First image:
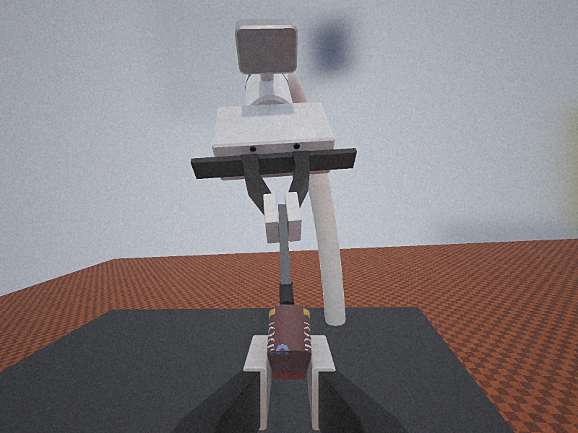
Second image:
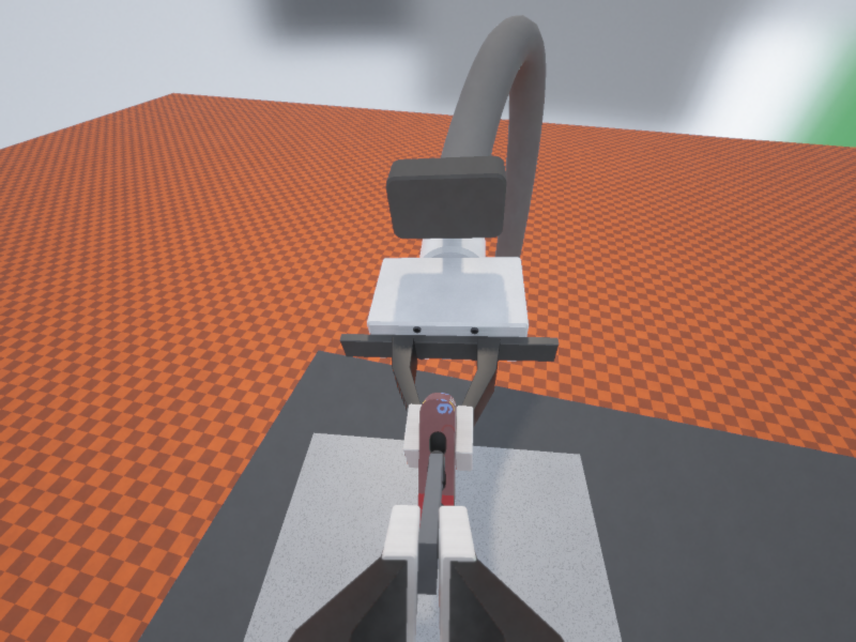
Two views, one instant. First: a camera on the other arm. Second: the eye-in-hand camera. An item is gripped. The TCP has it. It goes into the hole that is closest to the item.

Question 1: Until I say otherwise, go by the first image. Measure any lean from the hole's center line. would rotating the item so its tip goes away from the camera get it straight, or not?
yes
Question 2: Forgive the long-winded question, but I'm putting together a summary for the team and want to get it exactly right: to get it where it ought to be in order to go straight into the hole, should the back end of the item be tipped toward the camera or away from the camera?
Toward
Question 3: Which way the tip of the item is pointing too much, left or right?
It points too much to the right.
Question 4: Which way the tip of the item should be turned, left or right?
It should be turned to the left.
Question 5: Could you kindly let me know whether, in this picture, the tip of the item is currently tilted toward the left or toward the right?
The tip is tilted toward the right.
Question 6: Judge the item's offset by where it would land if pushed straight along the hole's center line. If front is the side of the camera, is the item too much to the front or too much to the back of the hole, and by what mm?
Too much to the back, 4.8 mm.
